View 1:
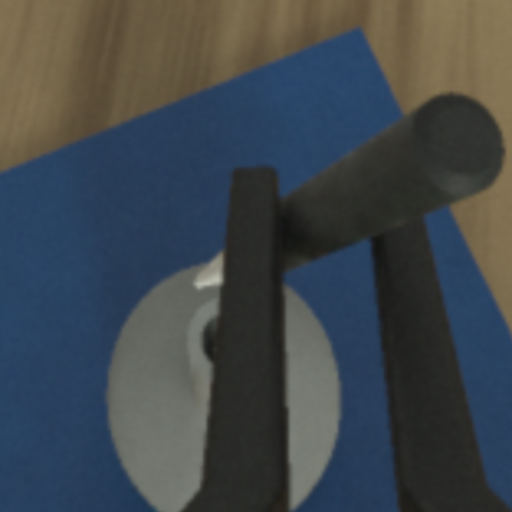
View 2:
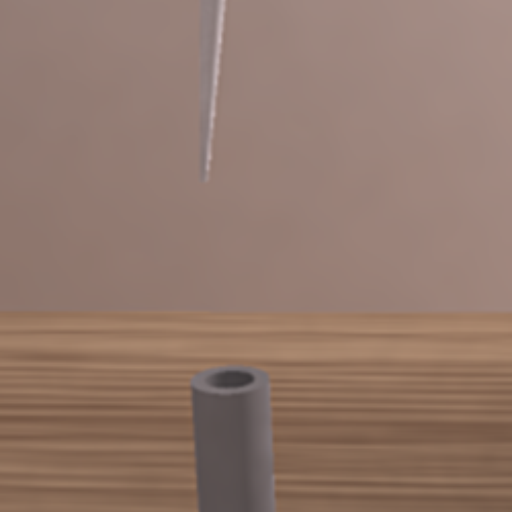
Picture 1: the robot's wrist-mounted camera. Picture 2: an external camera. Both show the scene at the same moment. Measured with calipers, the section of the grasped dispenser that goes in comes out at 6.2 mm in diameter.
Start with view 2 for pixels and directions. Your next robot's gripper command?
Tilt the grasped dispenser's top 6° to the left and 9° toward the viewer, pivoting on its bottom. Shift the grasped dispenser 3 mm to the right and 4 mm away from the viewer. Then push it straight in.
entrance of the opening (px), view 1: (225, 340)
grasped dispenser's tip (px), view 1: (198, 281)
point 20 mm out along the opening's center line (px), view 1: (226, 319)
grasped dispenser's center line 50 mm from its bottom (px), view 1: (267, 245)
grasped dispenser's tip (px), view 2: (203, 181)
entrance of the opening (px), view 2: (230, 379)
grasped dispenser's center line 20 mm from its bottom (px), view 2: (209, 51)
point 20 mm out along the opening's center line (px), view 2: (223, 261)
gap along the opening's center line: 34 mm
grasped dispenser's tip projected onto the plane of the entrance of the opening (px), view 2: (214, 389)
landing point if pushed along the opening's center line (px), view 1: (200, 322)
